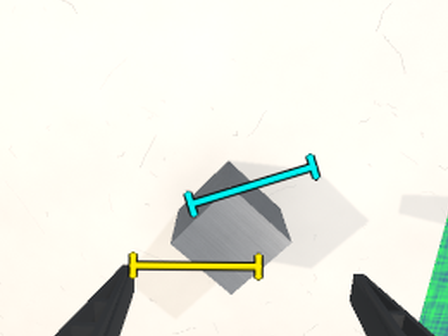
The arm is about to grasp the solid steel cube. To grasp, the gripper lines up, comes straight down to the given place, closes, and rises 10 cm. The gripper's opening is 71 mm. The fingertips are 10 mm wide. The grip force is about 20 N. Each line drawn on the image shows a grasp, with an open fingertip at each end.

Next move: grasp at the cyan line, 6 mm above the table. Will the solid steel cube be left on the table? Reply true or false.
true
